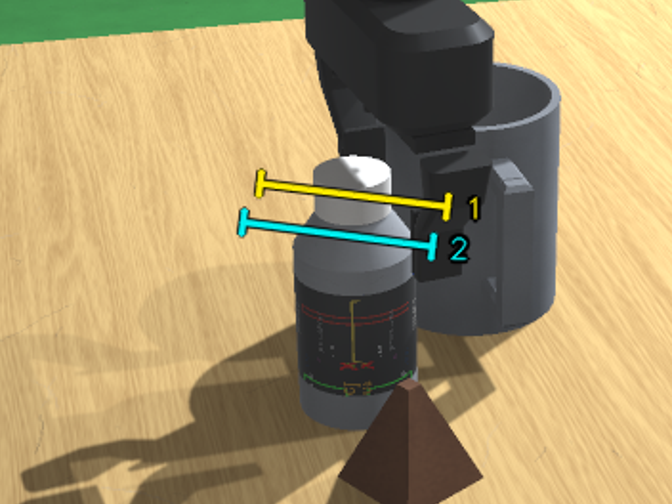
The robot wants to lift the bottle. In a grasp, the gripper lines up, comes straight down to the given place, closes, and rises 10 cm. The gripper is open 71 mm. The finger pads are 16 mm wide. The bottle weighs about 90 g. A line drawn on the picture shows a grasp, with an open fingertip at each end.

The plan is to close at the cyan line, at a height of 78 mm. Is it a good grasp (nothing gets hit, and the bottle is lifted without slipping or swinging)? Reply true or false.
false
